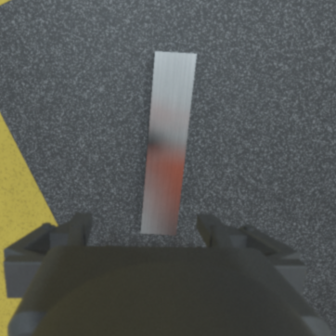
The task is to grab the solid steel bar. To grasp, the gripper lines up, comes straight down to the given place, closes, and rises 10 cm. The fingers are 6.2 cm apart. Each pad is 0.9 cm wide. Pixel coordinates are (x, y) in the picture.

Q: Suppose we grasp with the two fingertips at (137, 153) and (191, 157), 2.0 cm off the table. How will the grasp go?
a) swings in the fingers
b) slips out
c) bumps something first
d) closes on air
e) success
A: d
